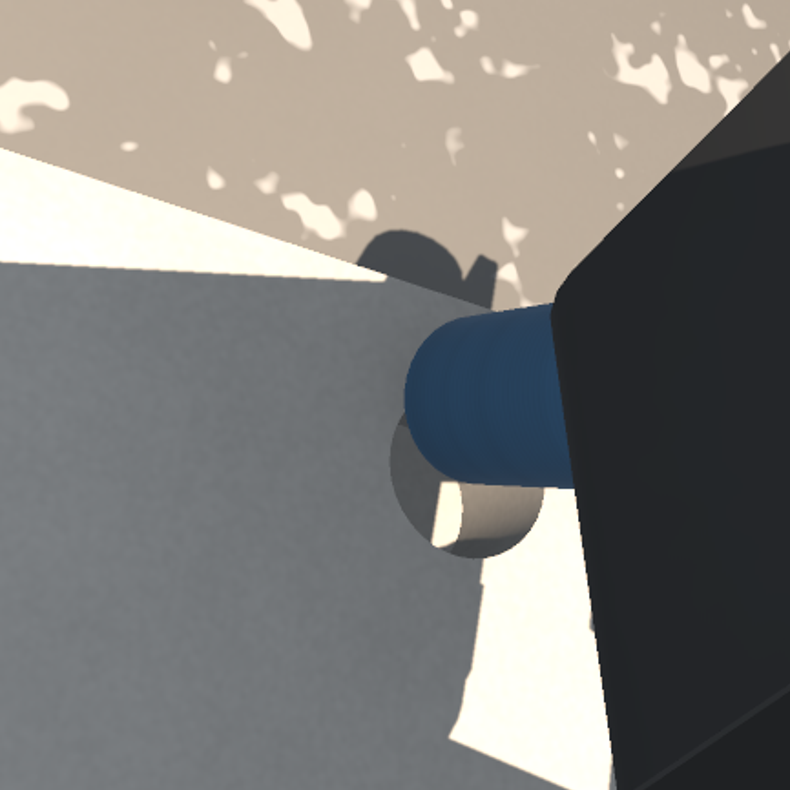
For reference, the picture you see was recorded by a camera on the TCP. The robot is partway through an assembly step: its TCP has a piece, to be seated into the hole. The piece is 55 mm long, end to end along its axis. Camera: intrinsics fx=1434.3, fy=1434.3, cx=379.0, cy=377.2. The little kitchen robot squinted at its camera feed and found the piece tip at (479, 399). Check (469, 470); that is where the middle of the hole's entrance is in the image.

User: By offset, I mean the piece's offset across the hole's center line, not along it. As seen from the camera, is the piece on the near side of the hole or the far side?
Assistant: far
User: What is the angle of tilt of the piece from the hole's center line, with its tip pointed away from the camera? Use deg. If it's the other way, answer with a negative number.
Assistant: 5
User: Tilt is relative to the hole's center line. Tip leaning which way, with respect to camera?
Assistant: Away from the camera.
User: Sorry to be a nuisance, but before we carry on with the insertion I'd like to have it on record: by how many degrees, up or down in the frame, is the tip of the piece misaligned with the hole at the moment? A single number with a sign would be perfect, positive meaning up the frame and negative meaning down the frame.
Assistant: +11°
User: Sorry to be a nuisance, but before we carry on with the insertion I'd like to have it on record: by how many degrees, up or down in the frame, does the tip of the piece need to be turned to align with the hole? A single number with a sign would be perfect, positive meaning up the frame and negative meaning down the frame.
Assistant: -11°
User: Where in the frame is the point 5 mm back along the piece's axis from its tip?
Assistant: (514, 397)
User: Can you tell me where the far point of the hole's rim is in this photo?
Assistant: (535, 439)
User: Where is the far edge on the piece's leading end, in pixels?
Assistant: (545, 372)
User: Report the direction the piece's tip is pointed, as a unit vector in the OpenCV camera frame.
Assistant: [-0.44, 0.04, 0.90]
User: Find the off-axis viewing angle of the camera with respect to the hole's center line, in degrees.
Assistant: 32
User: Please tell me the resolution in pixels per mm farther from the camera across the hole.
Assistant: 11.6
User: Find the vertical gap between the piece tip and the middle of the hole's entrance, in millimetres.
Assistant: 1.5
